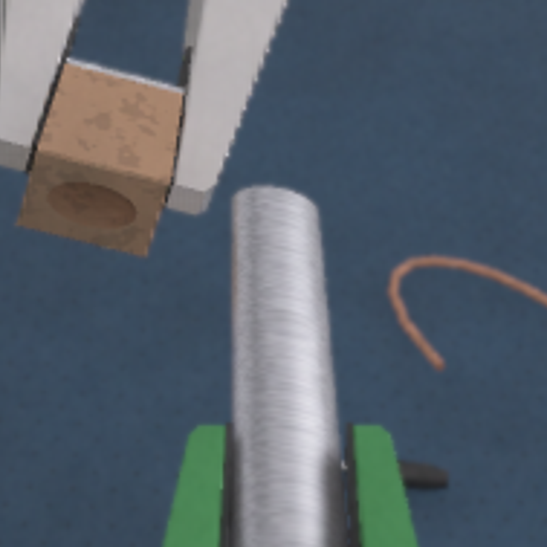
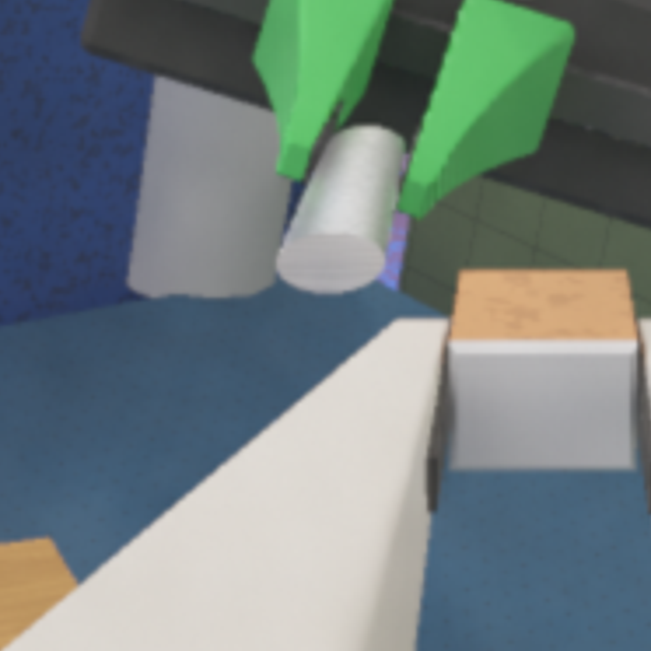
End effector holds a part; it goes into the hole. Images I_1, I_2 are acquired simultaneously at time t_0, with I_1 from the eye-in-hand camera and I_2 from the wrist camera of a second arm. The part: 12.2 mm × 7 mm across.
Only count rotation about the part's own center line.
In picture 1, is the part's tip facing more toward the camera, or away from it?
Away
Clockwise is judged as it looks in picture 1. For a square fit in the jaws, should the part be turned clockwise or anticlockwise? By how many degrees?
20 degrees anticlockwise
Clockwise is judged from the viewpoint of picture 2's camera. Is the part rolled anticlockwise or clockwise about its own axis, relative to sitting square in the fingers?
Anticlockwise
